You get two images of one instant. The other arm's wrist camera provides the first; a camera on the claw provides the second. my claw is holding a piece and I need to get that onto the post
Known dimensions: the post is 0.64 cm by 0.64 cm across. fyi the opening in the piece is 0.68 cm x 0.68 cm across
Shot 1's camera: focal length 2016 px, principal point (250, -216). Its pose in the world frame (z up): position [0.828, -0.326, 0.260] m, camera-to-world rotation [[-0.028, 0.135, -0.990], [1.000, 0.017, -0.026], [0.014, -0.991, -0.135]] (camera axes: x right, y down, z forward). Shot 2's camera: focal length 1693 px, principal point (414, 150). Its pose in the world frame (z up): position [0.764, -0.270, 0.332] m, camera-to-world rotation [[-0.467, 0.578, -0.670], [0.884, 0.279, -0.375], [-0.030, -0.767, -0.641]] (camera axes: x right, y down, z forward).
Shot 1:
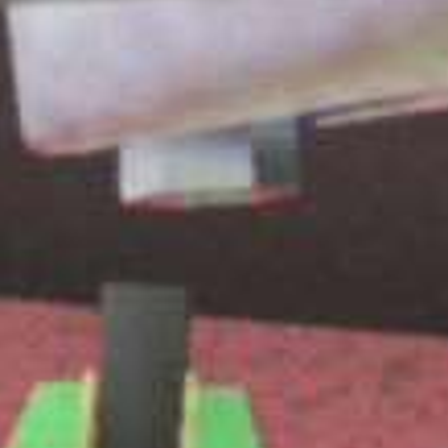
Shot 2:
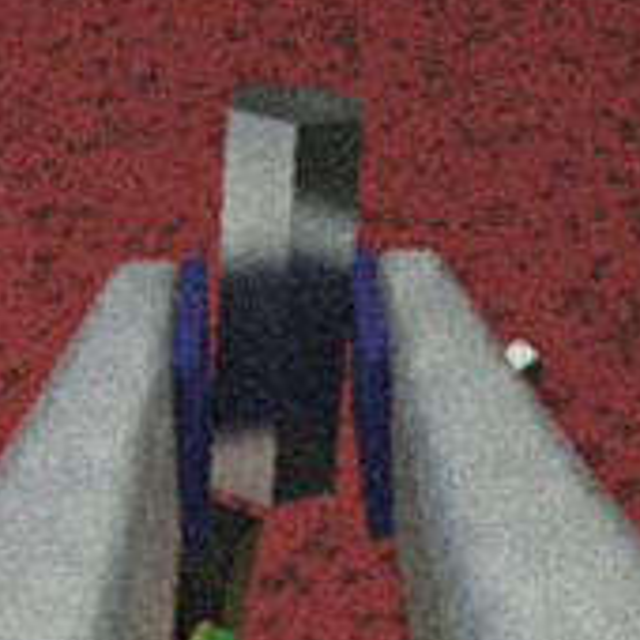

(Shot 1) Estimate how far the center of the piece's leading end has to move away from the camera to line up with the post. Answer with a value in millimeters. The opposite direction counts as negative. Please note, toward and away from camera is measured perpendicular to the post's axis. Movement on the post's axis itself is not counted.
0

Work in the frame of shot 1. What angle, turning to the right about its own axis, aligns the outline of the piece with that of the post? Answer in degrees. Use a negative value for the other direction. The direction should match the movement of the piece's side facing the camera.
+33

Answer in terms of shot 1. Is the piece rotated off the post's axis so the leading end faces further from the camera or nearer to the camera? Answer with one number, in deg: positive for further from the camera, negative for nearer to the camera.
+4

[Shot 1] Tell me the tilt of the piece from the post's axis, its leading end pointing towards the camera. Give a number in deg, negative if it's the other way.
-4

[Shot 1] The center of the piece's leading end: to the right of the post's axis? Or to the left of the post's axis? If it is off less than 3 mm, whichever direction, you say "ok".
Right

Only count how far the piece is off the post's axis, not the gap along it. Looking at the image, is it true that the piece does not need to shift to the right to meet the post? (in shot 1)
Yes

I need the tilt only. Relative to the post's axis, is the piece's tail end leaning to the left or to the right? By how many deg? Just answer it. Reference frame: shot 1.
Left, 5°

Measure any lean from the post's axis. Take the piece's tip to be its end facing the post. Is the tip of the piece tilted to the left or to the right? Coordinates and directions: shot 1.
The tip is tilted to the right.
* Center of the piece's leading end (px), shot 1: (211, 199)
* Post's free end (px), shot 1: (147, 290)
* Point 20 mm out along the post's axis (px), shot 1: (158, 22)
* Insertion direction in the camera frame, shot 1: [-0.03, 0.94, -0.34]
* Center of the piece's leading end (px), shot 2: (272, 474)
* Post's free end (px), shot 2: (221, 520)
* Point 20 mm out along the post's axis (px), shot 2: (256, 326)
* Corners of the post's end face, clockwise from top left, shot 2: (175, 520), (209, 497), (266, 519), (233, 544)
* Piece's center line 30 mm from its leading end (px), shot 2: (292, 167)
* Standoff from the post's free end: 7 mm
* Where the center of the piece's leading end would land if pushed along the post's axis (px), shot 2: (260, 538)
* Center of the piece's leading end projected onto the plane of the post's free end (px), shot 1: (208, 291)
